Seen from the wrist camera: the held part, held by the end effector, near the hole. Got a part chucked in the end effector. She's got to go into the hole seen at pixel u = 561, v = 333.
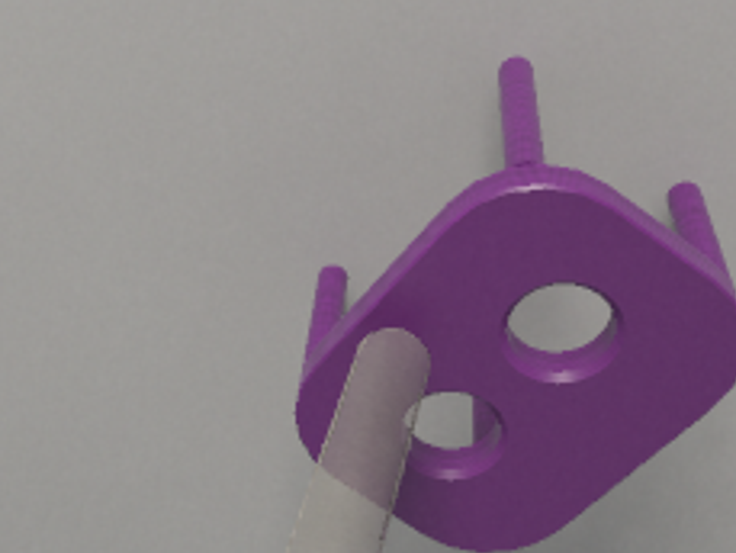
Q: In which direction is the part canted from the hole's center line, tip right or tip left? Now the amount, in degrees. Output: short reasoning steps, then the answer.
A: Tip at (394, 356)
30 mm back along its center line: (350, 499)
If it were straight, that would be at (384, 505)
The difference has a component of 33.5 px left
At about 9.06 px/mm, that's 33.5 / 9.06 = 3.7 mm
Its back end leans asin(3.7 / 30) = 7° that way, so its tip points right
So: 7° right
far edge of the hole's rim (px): (560, 376)
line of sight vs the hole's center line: 33°
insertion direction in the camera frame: [0.19, -0.57, 0.80]
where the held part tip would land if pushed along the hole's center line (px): (395, 338)
